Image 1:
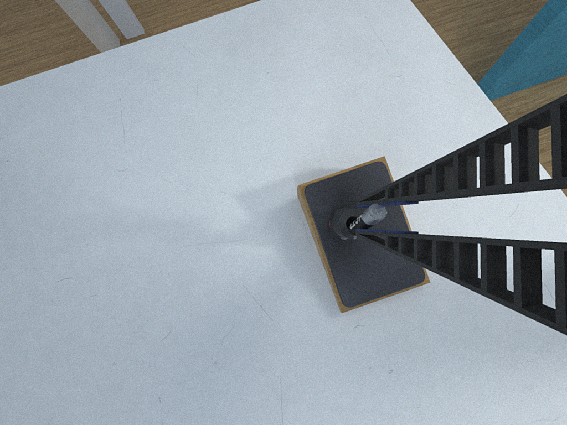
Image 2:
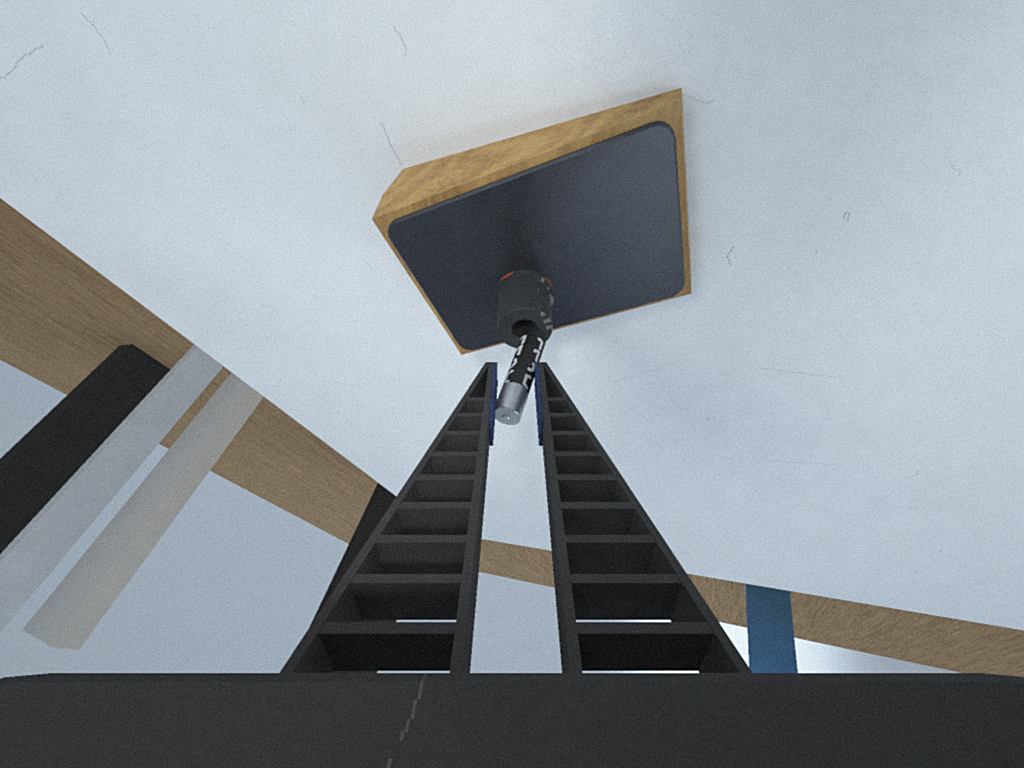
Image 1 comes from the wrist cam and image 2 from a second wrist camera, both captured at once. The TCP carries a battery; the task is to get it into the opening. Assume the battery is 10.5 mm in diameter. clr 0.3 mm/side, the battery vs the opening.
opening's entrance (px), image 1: (353, 223)
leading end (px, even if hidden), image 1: (355, 229)
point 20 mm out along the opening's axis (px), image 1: (361, 223)
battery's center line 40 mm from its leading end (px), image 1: (375, 213)
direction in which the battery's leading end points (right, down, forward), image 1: [-0.01, 0.30, 0.95]
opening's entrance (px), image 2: (524, 330)
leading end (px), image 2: (534, 336)
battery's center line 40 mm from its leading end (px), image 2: (509, 408)
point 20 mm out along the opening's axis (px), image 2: (525, 363)
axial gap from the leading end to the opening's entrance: 4.2 mm
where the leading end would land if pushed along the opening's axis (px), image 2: (534, 329)
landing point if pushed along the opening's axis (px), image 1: (353, 229)
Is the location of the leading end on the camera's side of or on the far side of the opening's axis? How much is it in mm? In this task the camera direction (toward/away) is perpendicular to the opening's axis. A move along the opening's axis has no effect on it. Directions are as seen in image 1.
far side, 0.5 mm
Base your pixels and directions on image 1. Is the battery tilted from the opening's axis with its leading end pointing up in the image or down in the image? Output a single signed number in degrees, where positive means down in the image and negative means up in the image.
15
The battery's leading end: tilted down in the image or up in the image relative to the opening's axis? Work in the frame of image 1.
down
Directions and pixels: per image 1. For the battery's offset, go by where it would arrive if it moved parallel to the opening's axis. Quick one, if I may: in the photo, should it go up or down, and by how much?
Up, 4.2 mm
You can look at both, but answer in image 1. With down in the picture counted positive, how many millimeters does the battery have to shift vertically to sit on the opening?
-4.2 mm
